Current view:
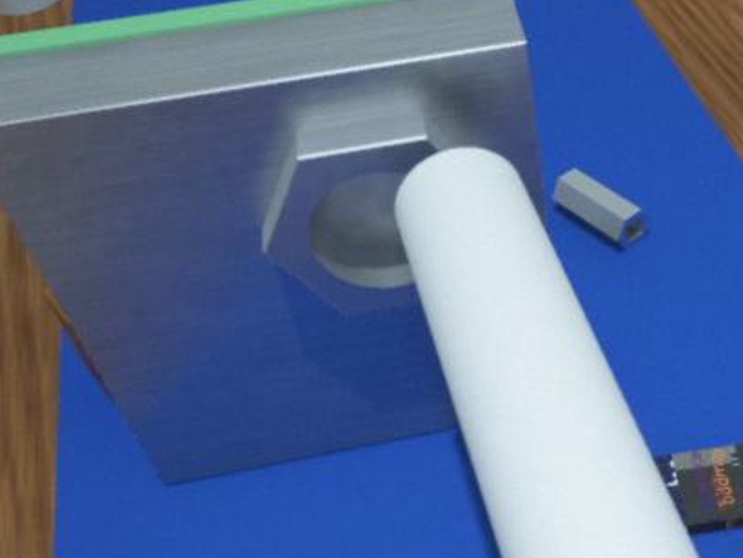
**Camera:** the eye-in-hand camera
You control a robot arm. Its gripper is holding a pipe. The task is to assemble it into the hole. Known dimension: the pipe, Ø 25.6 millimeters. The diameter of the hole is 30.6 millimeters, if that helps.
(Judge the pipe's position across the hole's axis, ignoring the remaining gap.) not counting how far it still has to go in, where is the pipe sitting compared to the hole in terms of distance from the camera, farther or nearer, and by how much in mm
nearer, 12.6 mm
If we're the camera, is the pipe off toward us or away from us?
toward us
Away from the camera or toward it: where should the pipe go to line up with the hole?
Away from it
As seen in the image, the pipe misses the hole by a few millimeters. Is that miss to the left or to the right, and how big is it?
To the right, 15.8 mm
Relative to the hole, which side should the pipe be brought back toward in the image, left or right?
Left
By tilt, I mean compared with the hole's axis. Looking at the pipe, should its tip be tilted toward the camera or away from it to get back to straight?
toward
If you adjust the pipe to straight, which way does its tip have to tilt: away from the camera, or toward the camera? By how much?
Toward the camera, 2 degrees
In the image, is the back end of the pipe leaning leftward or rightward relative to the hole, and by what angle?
Rightward, 6°
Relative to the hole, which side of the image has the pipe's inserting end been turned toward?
Left
